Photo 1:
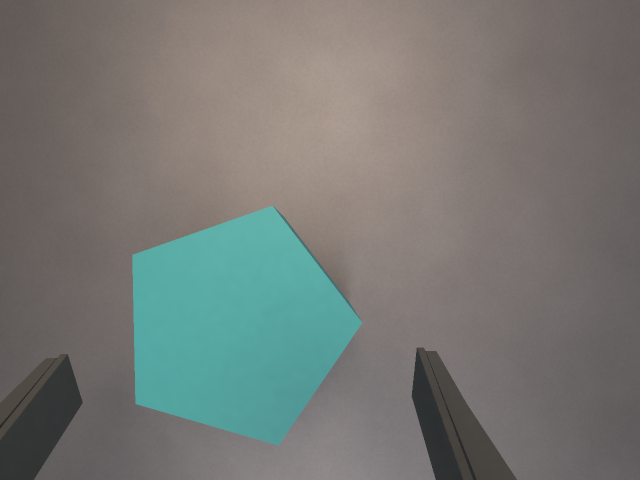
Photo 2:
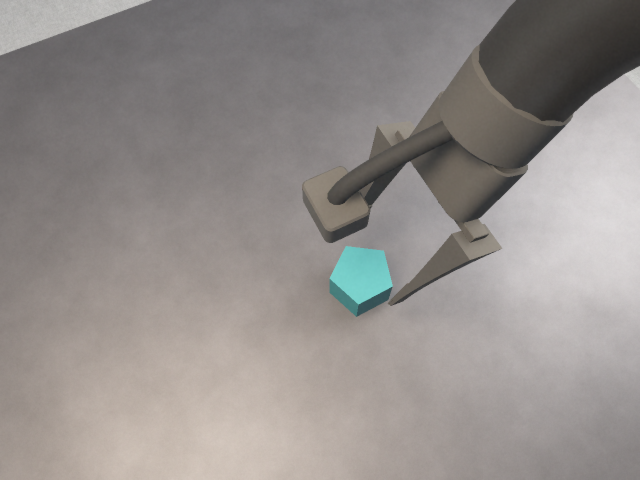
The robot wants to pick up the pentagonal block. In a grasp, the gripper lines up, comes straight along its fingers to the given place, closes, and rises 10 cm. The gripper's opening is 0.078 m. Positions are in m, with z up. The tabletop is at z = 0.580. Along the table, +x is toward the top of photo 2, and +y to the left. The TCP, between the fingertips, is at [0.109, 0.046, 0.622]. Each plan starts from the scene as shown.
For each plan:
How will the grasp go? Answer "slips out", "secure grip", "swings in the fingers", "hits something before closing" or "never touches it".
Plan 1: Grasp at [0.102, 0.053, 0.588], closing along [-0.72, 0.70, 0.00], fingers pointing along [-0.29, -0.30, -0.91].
secure grip
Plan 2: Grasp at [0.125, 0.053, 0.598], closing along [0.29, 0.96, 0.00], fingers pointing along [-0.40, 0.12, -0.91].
secure grip
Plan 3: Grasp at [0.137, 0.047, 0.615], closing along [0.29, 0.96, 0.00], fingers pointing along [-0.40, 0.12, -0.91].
never touches it
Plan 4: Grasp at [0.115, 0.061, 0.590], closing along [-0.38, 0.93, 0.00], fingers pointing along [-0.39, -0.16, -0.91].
secure grip
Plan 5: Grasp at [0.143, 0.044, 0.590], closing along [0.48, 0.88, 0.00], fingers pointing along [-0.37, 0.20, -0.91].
never touches it
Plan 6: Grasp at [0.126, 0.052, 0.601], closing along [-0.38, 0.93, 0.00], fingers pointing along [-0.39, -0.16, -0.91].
slips out
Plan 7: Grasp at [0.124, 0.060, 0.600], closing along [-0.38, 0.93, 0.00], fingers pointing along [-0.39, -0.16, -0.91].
slips out
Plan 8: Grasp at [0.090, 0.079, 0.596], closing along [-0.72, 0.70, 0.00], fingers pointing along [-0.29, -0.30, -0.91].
hits something before closing
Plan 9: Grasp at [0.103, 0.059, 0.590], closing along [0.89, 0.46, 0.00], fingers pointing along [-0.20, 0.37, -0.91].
secure grip
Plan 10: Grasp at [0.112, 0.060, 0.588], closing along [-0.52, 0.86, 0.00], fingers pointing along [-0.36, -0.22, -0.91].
secure grip
